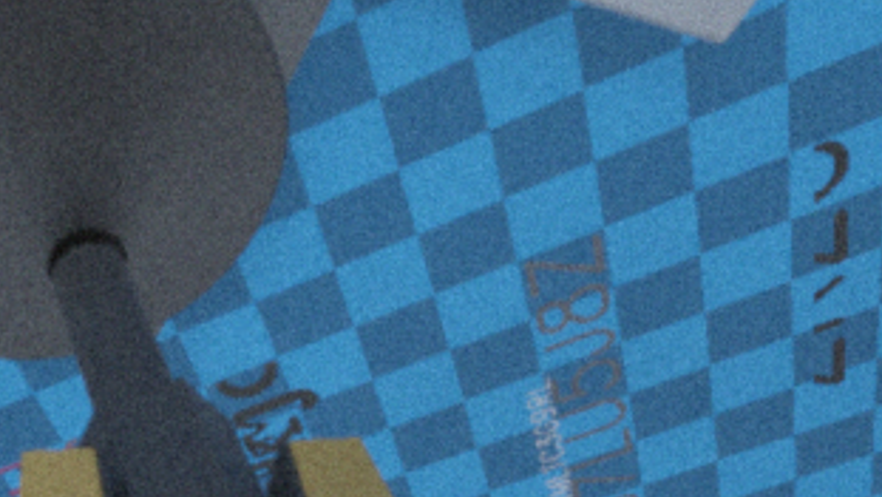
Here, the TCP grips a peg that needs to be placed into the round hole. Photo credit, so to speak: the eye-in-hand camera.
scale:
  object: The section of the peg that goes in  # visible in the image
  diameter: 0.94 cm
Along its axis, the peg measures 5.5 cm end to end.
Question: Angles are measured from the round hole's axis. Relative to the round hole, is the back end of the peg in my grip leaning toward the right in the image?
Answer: Yes
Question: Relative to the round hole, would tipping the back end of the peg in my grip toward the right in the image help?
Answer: No
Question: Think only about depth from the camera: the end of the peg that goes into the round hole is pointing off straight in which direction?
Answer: Away from the camera
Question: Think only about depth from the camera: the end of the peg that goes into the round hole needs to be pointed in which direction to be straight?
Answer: Toward the camera
